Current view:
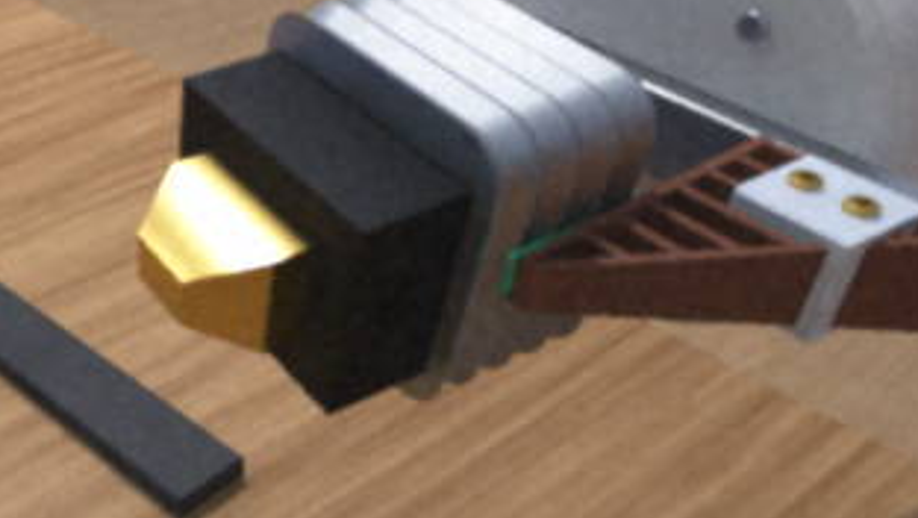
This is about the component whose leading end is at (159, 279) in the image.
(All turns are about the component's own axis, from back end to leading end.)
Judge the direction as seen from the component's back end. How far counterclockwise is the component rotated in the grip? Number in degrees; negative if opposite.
4.9
